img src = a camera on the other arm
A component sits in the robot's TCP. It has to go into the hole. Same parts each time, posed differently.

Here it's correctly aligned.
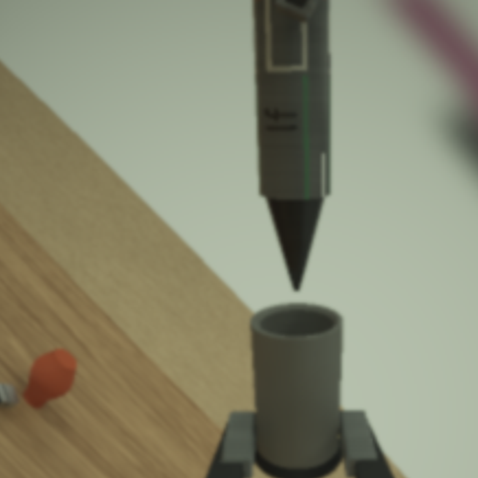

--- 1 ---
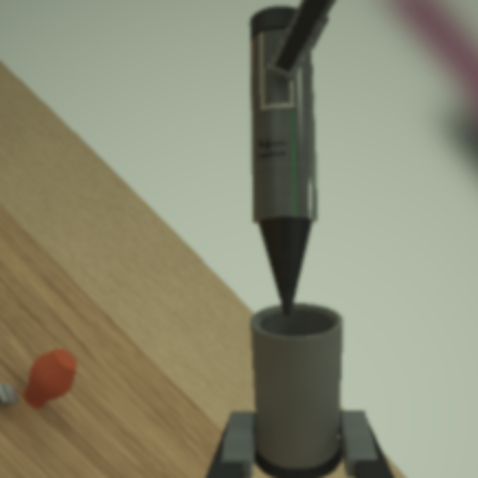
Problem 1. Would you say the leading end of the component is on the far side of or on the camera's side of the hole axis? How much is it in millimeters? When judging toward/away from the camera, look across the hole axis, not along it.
far side, 1.8 mm

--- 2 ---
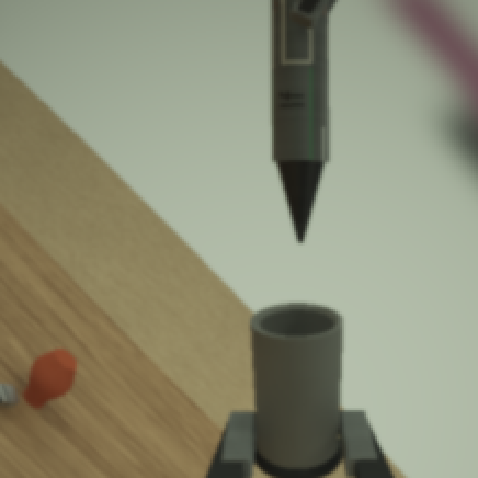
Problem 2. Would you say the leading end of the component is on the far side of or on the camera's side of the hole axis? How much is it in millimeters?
far side, 30.0 mm

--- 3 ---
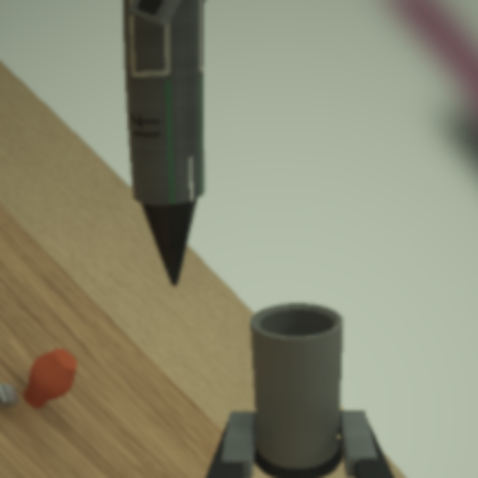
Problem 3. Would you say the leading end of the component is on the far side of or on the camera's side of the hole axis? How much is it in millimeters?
far side, 4.2 mm

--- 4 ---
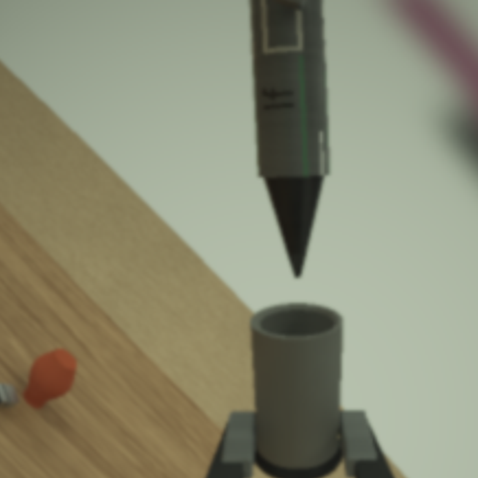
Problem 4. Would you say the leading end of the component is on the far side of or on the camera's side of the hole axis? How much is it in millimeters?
camera's side, 2.4 mm

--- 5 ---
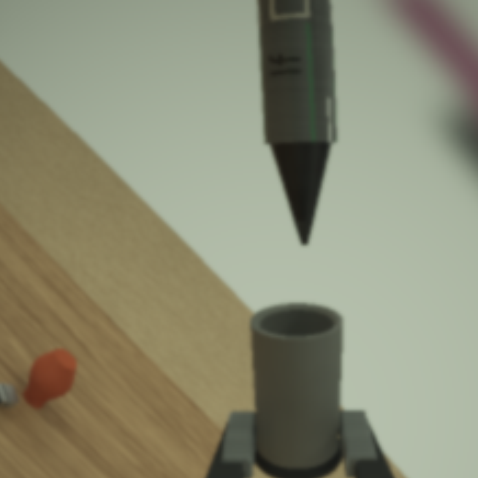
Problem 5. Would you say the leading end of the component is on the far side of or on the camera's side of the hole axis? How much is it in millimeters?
camera's side, 1.2 mm

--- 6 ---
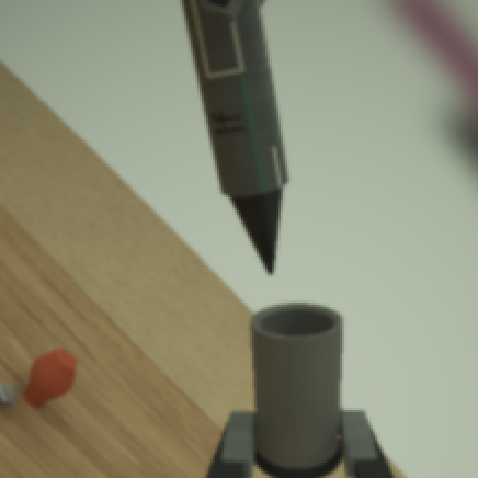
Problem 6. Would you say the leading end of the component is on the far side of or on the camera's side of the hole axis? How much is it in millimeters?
far side, 9.0 mm

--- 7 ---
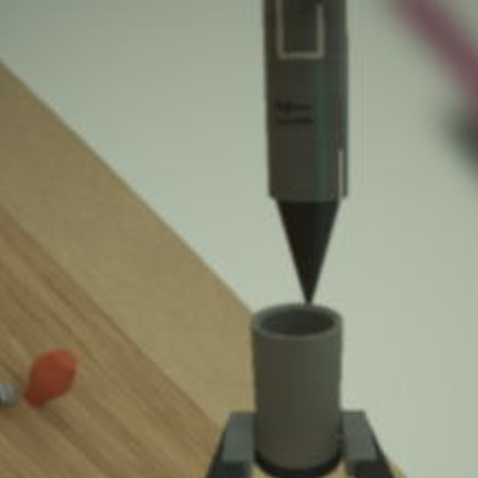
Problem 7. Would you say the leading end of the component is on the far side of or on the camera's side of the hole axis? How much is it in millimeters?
camera's side, 12.6 mm
